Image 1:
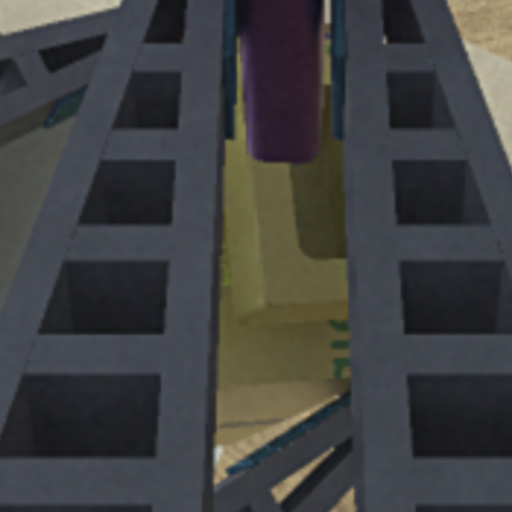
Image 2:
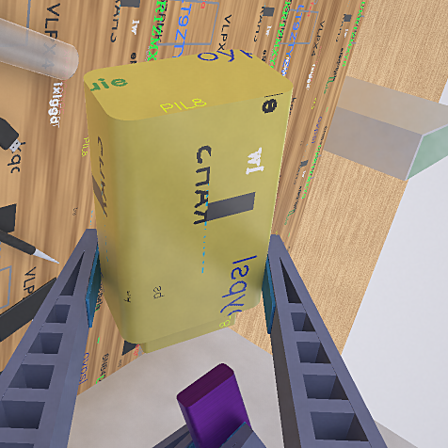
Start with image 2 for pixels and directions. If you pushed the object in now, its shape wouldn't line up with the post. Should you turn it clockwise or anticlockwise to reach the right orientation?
Turn it anticlockwise.
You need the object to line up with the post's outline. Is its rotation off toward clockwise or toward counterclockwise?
It's off toward clockwise.
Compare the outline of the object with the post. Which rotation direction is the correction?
Counterclockwise
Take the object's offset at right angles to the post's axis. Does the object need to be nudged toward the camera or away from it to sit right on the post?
Toward it
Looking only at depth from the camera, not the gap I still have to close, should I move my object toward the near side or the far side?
Toward the near side.
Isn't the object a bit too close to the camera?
No
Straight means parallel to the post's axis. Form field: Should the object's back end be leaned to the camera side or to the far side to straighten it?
The back end should be leaned 14.7° to the far side.
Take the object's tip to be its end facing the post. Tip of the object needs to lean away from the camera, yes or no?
No
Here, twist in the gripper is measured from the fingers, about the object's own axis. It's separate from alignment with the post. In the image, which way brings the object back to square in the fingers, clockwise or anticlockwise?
clockwise
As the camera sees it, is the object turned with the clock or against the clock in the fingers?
against
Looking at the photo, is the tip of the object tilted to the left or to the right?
To the left.
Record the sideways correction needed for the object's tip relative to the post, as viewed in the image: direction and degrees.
Right, 14.2°
